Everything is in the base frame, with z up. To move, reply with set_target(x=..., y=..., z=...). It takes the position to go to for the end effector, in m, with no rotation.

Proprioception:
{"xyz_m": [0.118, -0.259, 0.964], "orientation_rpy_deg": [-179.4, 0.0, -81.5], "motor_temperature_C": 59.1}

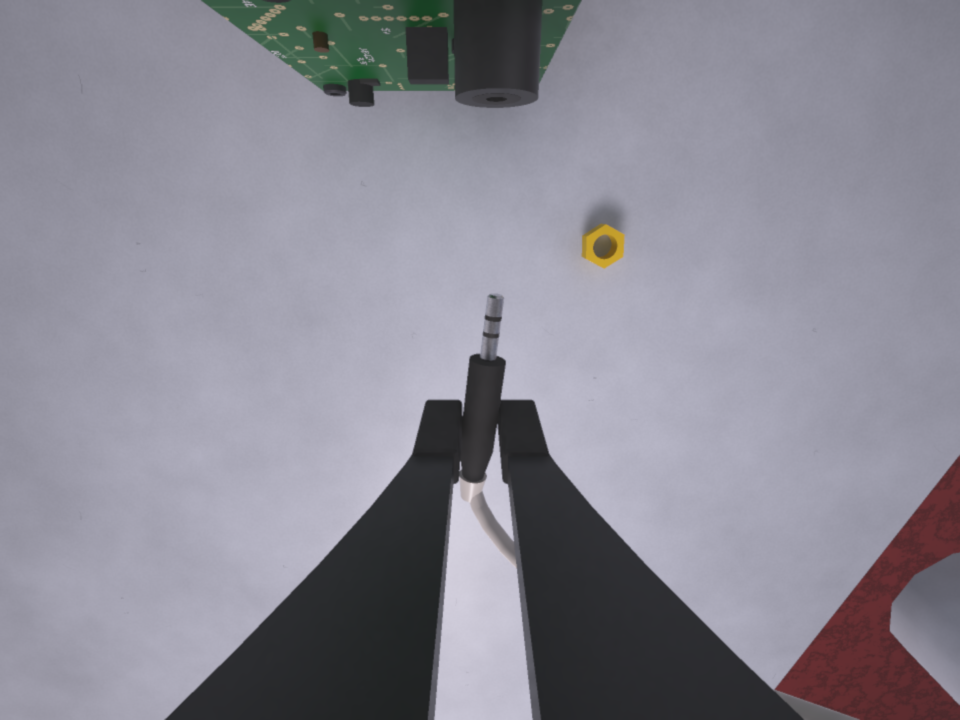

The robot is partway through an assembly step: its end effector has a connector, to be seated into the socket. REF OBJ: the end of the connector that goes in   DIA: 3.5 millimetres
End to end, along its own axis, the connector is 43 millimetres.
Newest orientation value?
[-179.4, 0.0, -81.5]
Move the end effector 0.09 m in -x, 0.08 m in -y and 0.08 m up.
set_target(x=0.028, y=-0.339, z=1.044)
